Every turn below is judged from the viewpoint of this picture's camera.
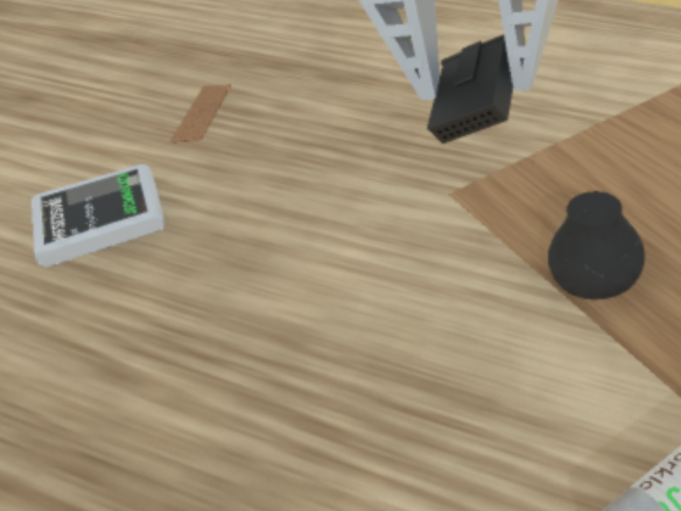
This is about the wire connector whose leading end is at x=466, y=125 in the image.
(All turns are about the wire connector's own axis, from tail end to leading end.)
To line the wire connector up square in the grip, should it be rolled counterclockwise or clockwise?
clockwise
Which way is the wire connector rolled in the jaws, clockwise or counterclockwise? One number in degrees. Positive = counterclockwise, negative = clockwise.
21
